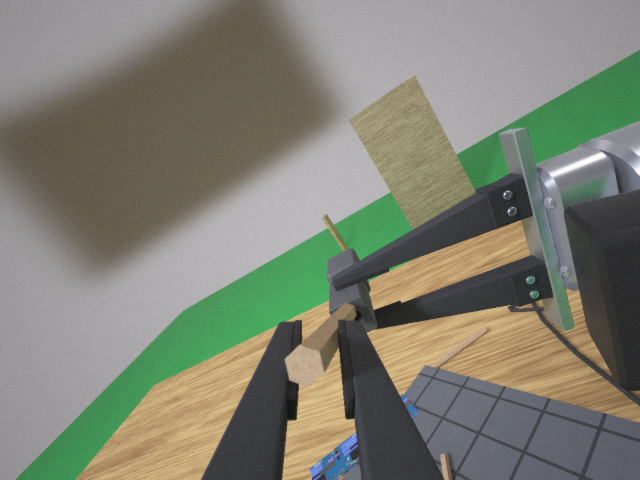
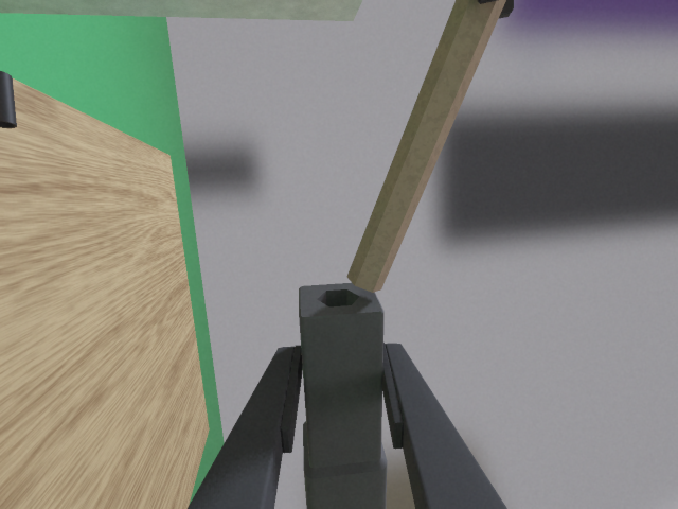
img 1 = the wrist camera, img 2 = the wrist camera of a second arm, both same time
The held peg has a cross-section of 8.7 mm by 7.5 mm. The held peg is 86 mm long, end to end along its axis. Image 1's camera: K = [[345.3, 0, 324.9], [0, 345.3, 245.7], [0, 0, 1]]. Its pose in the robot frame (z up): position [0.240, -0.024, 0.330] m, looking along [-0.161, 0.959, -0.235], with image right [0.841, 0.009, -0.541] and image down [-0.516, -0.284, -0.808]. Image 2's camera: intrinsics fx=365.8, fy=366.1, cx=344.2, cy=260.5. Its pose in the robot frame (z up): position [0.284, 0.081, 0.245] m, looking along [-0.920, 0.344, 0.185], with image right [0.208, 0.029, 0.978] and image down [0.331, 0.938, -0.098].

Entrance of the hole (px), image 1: (353, 319)
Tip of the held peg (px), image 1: (347, 312)
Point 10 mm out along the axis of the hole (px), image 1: (355, 330)
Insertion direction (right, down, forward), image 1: [0.01, -0.28, 0.96]
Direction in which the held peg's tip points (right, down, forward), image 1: [0.16, 0.06, 0.98]
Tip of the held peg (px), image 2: (364, 283)
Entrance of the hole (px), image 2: (338, 297)
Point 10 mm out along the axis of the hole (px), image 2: (337, 257)
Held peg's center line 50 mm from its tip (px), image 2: (457, 56)
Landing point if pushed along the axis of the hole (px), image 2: (364, 295)
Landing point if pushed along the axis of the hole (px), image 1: (346, 309)
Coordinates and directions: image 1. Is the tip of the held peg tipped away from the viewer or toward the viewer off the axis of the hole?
Away
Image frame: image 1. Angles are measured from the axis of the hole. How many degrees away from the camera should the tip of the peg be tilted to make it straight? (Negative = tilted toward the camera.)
-20°
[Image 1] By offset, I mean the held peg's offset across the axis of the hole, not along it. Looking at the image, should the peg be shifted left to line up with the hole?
No
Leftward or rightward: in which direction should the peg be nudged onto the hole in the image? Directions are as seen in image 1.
Rightward
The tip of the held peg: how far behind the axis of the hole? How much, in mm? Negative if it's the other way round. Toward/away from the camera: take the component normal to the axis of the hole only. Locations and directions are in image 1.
-5.6
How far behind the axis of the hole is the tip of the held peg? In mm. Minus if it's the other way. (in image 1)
-5.6
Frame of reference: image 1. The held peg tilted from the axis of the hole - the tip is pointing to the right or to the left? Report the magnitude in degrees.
Right, 6°
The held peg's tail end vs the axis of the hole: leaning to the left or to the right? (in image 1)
Left
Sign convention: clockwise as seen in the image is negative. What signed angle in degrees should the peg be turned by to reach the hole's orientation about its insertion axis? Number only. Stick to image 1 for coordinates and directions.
12
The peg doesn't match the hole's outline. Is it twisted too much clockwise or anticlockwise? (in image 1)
clockwise
